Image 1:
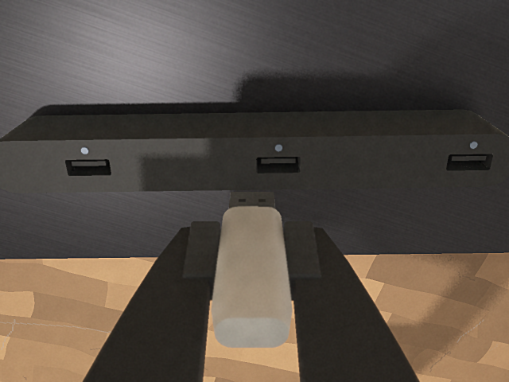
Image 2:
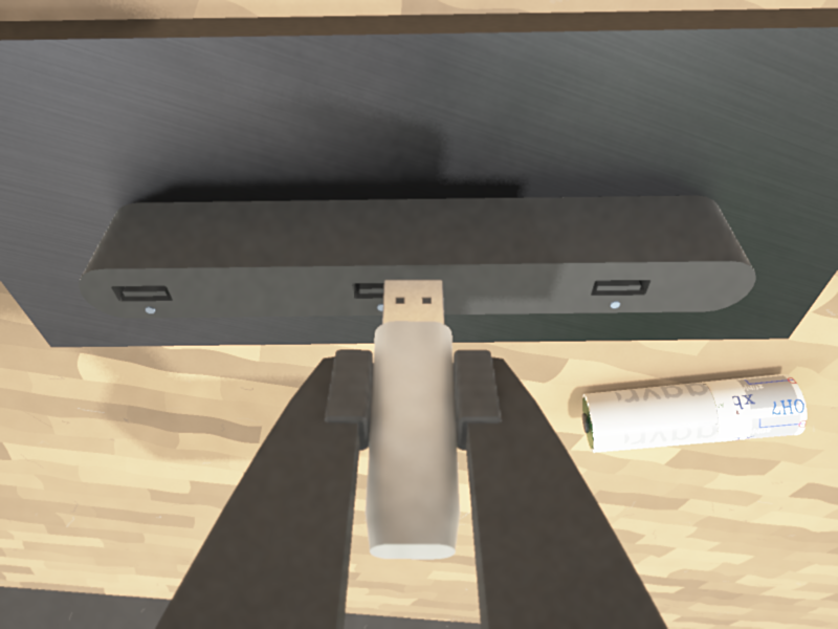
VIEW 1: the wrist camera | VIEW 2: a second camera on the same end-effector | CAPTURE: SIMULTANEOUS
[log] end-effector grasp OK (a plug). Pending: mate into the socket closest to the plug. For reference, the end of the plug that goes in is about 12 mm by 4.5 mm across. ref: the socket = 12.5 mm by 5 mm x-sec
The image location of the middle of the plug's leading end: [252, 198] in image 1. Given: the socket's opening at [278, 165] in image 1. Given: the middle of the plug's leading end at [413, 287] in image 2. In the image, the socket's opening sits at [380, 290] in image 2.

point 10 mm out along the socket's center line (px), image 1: [280, 180]
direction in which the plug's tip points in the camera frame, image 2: [0.00, -0.77, 0.64]
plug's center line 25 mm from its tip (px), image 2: [413, 389]
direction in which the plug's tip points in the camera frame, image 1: [0.00, -0.41, 0.91]
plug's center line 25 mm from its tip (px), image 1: [251, 246]
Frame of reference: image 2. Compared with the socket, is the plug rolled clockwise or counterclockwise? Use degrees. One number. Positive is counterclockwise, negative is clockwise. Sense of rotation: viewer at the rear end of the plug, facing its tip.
-1
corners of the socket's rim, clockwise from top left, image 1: [256, 157], [300, 156], [300, 172], [256, 173]
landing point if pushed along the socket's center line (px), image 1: [252, 188]
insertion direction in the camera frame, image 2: [0.00, -0.74, 0.67]
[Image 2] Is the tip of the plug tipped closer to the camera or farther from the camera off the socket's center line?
closer
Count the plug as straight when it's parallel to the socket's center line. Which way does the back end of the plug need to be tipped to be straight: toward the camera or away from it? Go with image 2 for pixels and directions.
The back end needs to be tipped toward the camera.
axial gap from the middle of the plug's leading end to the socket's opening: 6.2 mm
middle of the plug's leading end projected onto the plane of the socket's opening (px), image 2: [413, 266]
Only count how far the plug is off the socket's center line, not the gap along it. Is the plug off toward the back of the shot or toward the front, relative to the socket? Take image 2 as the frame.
Toward the front
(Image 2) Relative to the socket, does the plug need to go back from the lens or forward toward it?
Back from the lens, 7.8 mm.
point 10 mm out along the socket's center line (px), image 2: [378, 324]
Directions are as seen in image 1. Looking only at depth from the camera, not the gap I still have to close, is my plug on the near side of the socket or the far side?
It's on the far side.
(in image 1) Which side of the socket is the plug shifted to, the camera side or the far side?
The far side, 7.1 mm.
